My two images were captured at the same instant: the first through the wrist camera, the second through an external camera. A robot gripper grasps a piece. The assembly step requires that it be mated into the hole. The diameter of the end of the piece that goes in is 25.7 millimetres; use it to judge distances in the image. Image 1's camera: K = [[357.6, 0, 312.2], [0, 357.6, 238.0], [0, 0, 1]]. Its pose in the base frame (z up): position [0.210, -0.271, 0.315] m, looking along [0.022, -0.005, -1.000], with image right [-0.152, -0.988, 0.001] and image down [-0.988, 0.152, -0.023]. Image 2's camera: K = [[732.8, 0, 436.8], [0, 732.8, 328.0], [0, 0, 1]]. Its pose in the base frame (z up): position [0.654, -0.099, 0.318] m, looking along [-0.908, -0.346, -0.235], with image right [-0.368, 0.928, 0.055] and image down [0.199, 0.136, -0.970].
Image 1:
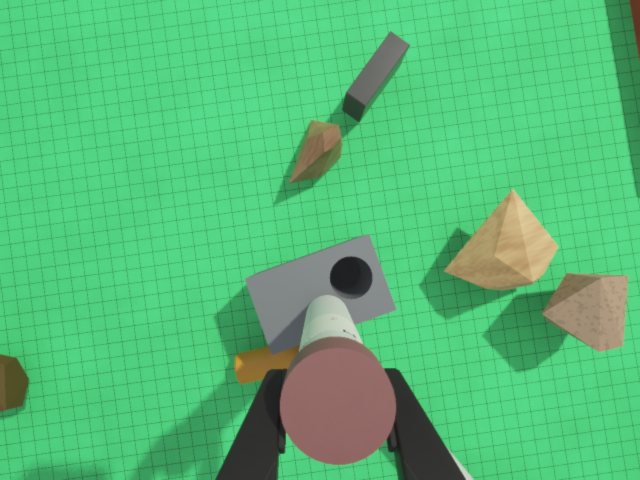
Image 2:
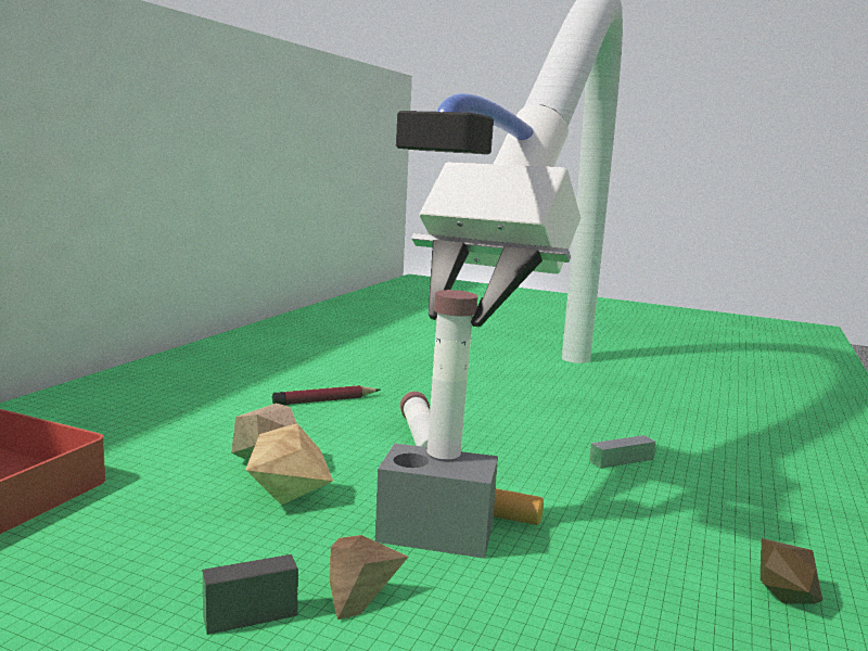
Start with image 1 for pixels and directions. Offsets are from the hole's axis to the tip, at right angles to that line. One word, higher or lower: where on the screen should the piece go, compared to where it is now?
higher
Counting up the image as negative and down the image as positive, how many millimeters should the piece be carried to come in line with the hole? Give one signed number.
-23.1 mm
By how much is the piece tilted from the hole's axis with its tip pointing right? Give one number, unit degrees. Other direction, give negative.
1
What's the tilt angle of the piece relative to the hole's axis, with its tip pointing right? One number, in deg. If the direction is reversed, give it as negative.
1
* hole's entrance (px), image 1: (351, 277)
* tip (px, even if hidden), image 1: (327, 316)
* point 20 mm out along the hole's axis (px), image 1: (355, 280)
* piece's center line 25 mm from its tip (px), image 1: (328, 325)
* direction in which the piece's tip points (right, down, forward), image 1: [0.02, 0.02, 1.00]
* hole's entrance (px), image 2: (411, 460)
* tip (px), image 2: (443, 453)
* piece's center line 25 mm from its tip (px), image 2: (446, 422)
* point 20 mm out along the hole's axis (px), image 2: (412, 435)
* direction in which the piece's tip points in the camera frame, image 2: [-0.07, 0.97, 0.24]
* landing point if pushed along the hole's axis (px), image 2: (443, 455)
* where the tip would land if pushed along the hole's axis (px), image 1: (327, 315)
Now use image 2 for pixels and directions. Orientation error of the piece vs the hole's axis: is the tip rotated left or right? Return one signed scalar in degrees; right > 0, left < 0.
-1
